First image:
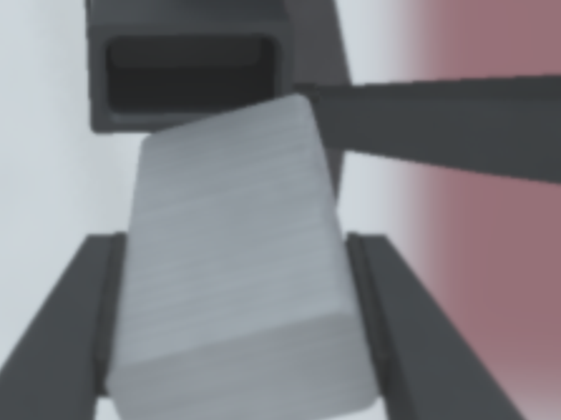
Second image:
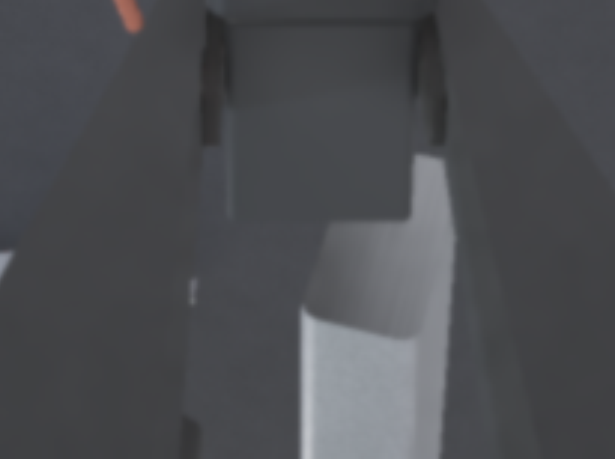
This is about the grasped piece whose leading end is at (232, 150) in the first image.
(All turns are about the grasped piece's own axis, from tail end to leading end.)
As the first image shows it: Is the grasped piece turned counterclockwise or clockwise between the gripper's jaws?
counterclockwise
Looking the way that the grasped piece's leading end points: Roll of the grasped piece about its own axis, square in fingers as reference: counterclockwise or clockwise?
counterclockwise
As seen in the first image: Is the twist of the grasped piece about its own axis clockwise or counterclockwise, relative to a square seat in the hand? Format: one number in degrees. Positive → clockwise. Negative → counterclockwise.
-17
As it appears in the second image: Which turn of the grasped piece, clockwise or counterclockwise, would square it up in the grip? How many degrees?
17° counterclockwise
